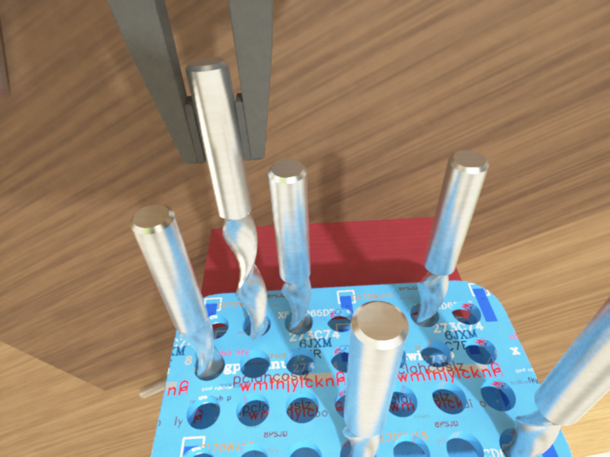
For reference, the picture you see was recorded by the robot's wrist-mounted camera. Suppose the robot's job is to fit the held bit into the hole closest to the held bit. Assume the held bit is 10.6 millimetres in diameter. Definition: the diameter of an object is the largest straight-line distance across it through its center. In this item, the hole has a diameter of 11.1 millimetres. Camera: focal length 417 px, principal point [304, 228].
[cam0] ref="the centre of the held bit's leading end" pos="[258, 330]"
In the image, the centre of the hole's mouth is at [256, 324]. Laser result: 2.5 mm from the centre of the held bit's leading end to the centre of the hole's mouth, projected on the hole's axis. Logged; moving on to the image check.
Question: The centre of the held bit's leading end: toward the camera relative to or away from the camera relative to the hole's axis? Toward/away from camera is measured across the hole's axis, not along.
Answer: toward
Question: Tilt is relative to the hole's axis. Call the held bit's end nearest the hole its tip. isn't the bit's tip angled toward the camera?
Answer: yes
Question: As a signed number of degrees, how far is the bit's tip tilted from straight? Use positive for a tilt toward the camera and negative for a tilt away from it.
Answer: +9°
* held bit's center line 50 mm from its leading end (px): [237, 221]
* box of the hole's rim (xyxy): [242, 312, 270, 337]
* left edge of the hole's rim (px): [242, 327]
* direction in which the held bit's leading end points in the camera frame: [0.07, 0.81, 0.58]
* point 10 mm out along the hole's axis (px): [253, 309]
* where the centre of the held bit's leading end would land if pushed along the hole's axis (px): [259, 334]
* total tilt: 9 degrees
